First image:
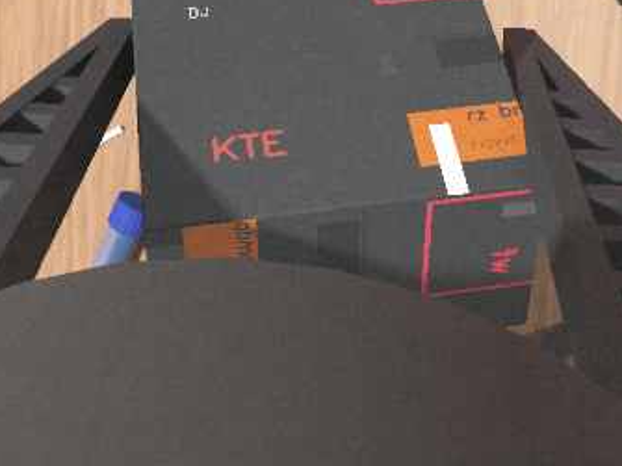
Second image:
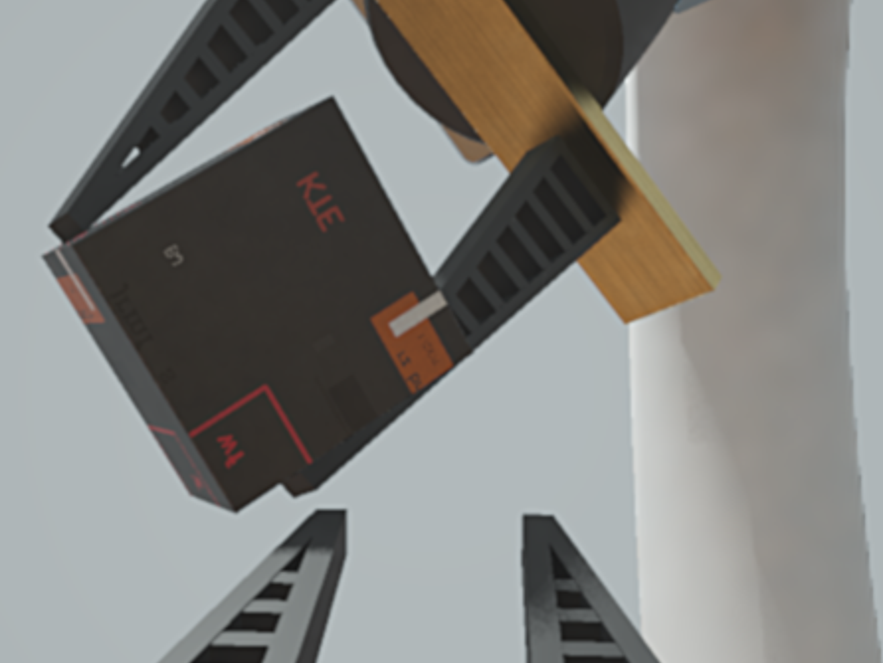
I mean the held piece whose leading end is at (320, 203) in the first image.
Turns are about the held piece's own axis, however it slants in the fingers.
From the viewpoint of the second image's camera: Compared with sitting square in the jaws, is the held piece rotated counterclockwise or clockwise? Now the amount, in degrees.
clockwise, 11°
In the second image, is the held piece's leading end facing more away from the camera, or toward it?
toward
